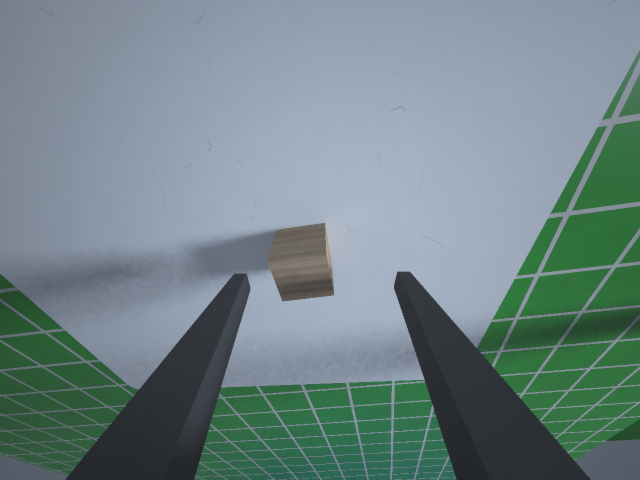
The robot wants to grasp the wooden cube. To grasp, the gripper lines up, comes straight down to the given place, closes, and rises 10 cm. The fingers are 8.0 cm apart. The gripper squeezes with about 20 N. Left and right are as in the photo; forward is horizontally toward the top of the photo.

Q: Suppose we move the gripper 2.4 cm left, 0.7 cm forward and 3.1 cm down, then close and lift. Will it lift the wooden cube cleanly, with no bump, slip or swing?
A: Yes

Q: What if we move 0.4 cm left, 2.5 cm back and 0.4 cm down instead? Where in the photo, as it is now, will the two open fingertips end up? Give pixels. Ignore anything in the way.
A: [250, 305] and [378, 303]
